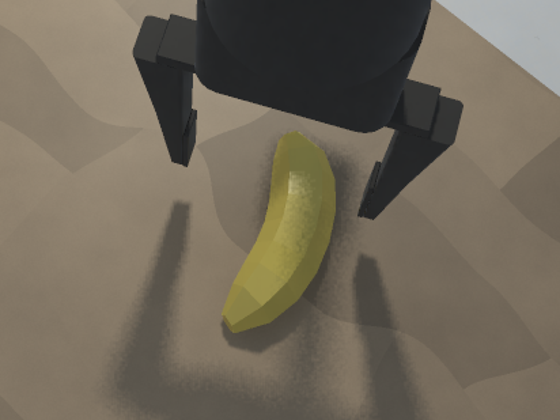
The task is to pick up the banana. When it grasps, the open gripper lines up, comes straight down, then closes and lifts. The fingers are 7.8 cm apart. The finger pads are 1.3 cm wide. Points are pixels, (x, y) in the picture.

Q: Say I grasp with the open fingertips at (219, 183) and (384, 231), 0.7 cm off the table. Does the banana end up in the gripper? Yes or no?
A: Yes
